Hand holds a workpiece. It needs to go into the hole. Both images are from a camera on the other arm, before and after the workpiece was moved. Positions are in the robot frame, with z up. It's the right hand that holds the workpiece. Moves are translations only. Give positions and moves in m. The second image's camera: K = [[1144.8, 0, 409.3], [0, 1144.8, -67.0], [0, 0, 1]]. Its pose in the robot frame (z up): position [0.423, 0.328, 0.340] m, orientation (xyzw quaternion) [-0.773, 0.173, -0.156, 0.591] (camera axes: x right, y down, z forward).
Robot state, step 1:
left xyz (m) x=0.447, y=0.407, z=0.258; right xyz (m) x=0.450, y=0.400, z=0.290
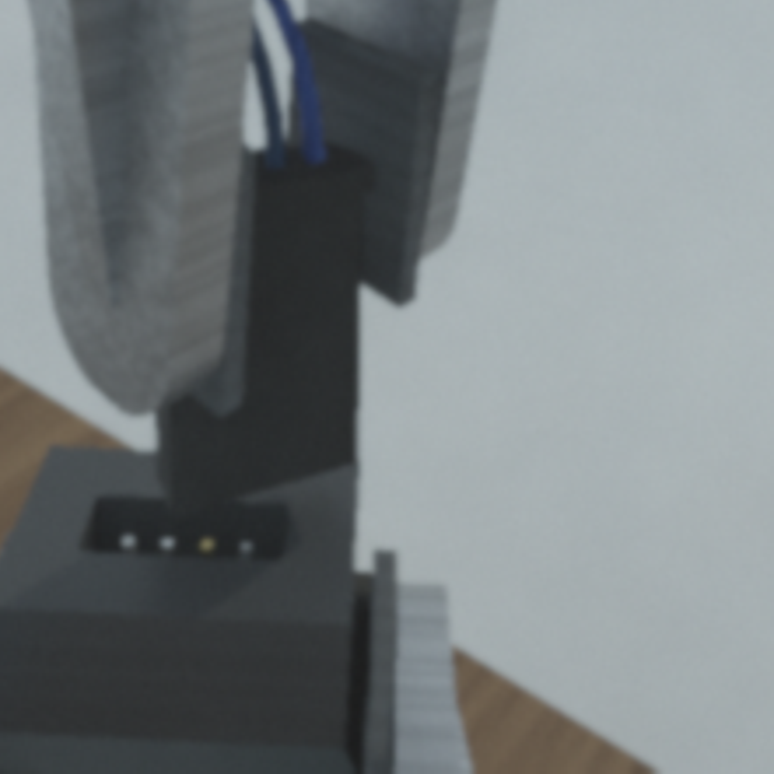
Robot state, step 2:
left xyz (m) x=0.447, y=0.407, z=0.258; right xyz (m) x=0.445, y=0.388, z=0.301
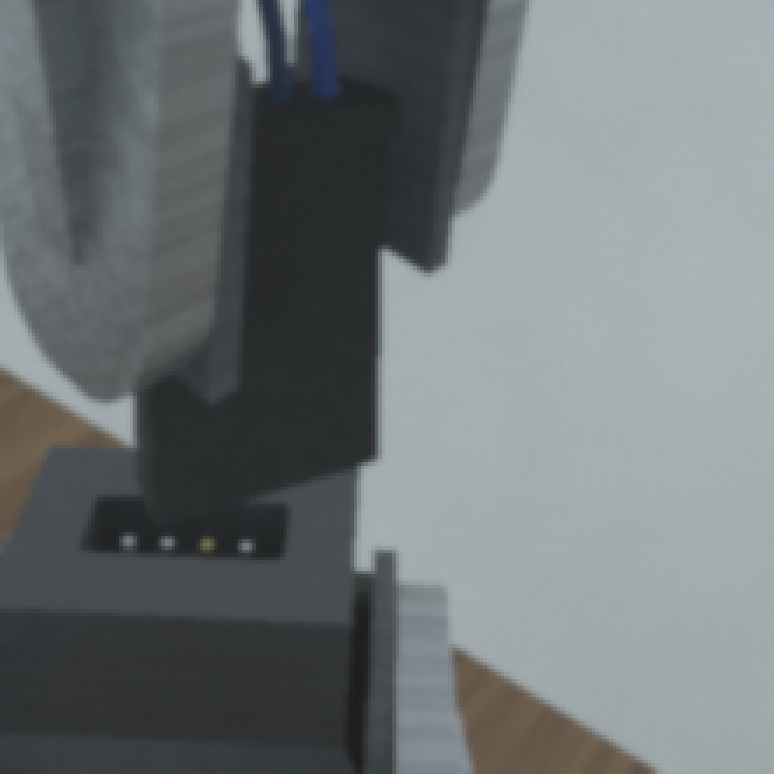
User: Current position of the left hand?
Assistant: x=0.447, y=0.407, z=0.258

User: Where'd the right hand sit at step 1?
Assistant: x=0.450, y=0.400, z=0.290
